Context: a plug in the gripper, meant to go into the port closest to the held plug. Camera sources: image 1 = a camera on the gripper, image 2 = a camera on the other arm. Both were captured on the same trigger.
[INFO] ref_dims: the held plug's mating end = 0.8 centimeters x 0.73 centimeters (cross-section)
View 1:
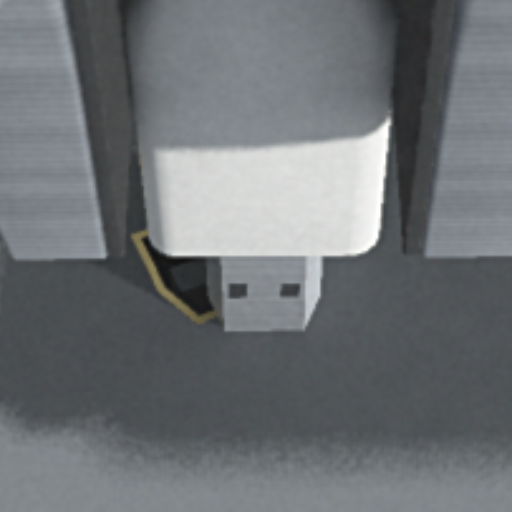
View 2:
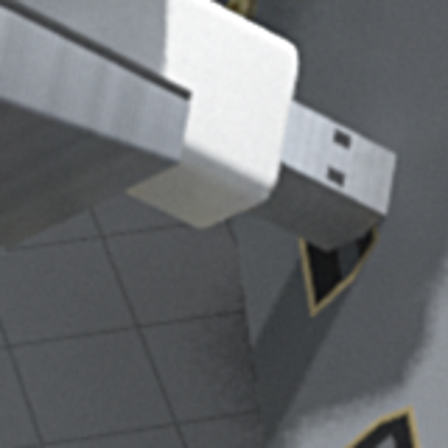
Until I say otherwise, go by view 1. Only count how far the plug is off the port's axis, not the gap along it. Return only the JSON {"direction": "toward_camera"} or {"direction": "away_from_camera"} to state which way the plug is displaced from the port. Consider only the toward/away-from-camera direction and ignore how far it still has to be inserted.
{"direction": "toward_camera"}
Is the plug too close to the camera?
Yes.
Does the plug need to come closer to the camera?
No.
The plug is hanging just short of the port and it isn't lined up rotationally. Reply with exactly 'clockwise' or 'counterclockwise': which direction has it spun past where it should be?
clockwise
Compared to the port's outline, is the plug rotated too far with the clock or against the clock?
with
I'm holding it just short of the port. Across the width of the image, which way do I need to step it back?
To the left.
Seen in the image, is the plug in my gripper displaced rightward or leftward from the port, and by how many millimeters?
Rightward, 3.4 mm
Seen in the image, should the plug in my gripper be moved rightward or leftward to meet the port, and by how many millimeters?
Leftward, 3.4 mm
